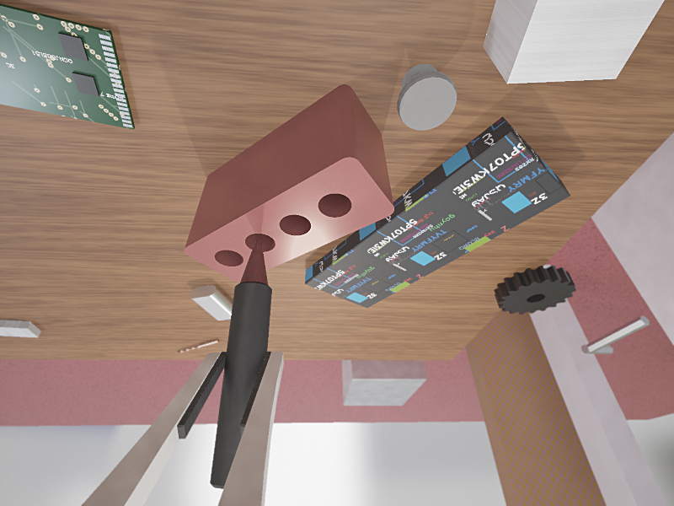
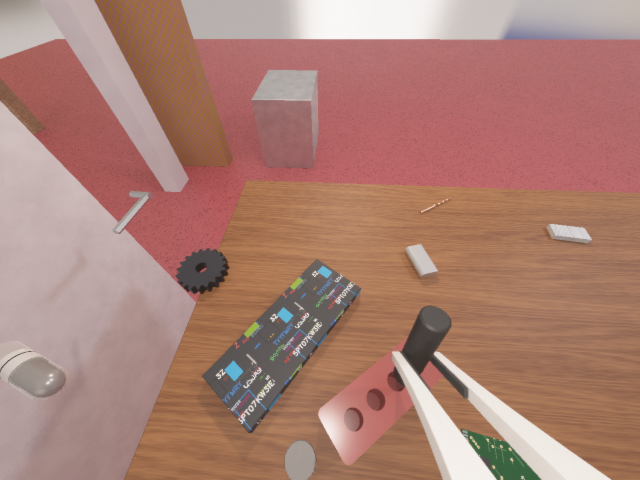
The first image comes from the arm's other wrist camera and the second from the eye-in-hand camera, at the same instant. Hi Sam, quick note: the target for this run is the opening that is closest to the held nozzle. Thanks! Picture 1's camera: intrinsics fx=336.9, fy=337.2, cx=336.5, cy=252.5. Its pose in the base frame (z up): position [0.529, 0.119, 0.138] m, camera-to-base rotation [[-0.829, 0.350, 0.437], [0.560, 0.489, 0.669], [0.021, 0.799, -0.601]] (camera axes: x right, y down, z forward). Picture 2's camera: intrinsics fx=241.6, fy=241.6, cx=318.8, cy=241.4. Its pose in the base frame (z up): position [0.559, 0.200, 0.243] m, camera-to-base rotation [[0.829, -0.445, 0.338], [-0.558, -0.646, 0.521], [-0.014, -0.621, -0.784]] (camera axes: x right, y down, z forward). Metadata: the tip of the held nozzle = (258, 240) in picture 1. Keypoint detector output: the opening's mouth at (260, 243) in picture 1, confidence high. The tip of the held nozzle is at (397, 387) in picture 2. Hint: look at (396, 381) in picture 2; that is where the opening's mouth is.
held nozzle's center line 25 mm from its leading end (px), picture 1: (252, 297)
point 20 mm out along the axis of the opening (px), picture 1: (254, 282)
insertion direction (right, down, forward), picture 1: [-0.02, -0.80, 0.60]
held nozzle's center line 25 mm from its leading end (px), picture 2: (406, 371)
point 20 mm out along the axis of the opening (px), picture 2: (403, 375)
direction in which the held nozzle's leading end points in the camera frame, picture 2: [0.00, 0.77, 0.64]
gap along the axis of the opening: 1.5 mm
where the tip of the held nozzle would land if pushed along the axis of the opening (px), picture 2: (397, 387)
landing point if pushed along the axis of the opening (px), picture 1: (259, 237)
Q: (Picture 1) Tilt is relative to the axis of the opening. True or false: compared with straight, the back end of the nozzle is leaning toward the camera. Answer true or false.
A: false
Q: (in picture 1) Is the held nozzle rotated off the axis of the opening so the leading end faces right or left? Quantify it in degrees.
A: 2° left
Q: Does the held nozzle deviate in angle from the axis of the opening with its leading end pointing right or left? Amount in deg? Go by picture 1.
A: 2° left
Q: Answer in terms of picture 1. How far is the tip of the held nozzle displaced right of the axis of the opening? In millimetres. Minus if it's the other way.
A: -0.8
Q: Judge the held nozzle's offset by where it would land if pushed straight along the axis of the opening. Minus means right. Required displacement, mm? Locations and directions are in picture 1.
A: -0.8 mm
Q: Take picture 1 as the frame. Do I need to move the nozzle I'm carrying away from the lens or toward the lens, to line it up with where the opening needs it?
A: I need to move it away from the lens.
